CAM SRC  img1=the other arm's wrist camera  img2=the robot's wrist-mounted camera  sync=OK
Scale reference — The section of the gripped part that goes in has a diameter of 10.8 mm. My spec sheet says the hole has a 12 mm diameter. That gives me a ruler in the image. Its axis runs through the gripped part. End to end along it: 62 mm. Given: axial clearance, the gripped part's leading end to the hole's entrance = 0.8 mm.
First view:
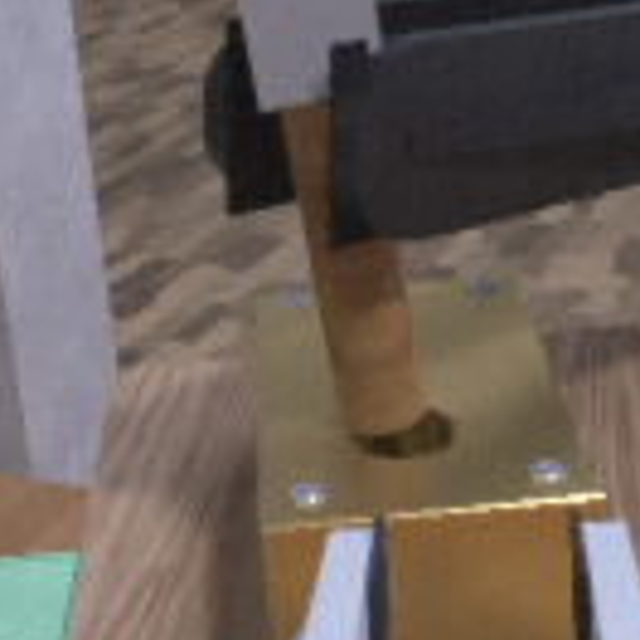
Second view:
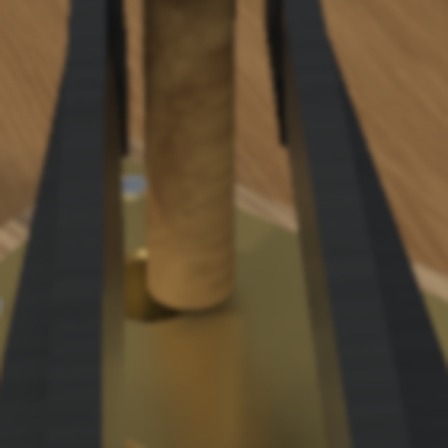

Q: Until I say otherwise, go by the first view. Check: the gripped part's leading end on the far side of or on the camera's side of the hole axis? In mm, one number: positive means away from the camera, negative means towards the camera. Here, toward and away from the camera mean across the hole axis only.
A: 3.9

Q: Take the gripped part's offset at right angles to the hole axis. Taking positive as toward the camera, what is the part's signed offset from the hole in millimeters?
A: -3.9 mm

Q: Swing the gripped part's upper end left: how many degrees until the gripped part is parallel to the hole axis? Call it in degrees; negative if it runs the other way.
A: -6

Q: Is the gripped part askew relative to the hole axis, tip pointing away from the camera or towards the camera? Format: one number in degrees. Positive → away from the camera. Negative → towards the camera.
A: 1

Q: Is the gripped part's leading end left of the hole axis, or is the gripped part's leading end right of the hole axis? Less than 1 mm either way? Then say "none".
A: Left

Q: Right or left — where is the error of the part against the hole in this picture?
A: Left
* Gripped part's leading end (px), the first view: (384, 412)
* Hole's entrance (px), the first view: (405, 431)
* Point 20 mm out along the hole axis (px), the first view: (396, 281)
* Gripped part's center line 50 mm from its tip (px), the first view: (311, 25)
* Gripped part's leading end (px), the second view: (190, 281)
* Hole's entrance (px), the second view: (154, 284)
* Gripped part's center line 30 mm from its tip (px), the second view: (189, 63)
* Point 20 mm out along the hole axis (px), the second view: (141, 151)
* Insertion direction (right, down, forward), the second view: [0.06, 0.90, 0.43]
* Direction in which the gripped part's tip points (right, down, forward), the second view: [0.01, 0.94, 0.34]
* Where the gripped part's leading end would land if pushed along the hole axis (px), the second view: (191, 286)
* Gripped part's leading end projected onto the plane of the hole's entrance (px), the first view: (384, 418)
